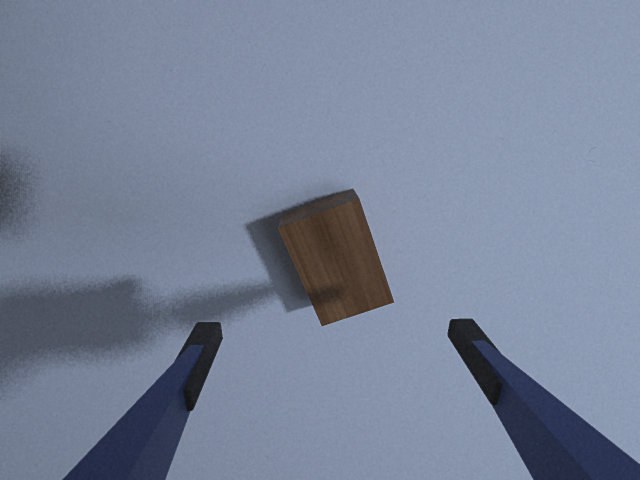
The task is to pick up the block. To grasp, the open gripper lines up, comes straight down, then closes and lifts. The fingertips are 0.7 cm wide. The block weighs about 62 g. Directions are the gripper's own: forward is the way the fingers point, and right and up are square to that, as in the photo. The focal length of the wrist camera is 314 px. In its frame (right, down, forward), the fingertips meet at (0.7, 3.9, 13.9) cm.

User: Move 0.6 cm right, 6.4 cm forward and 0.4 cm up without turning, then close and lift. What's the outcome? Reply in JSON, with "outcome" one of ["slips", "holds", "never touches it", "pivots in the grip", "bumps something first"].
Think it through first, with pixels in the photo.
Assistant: Open fingertips: (258, 262) and (417, 261)
Their height above the table: 2.2 cm
Way in: clear.
The fingers overlap it by 0.6 cm from their tips.
Width at the pads: 5.5 cm
Once gripped, the pads press on it about 20° from head-on.
Weight: about 62 g
Center of mass: (337, 257), 0.2 cm horizontally from the middle of where it's gripped
The pads can hold that.
Answer: {"outcome": "holds"}

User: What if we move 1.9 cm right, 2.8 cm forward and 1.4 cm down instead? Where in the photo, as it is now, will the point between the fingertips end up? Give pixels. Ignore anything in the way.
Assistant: (367, 317)

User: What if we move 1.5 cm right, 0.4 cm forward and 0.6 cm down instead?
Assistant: (367, 333)
